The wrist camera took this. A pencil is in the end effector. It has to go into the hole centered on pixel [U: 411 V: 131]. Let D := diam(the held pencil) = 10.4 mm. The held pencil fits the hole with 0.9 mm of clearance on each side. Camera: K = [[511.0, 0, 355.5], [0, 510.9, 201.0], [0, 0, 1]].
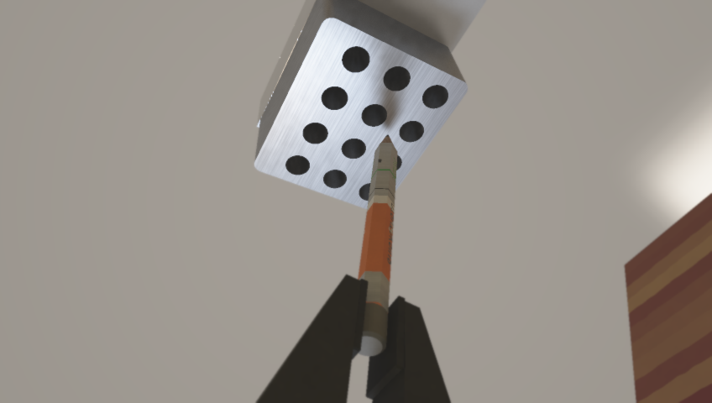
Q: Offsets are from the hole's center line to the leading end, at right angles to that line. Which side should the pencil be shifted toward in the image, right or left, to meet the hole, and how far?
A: Right, 12 mm
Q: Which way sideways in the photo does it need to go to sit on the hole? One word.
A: right
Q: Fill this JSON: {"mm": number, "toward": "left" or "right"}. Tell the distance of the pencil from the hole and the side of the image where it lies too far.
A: {"mm": 12, "toward": "left"}
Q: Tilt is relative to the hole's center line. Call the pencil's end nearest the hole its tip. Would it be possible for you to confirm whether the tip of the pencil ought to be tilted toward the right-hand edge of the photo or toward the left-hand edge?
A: It ought to be tilted toward the left-hand edge.
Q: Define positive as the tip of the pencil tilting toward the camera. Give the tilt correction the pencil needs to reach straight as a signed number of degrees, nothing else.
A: 8
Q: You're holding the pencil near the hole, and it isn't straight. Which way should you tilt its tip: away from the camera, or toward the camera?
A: toward
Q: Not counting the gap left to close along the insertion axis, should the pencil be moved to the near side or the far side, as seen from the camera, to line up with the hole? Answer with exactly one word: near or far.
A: far
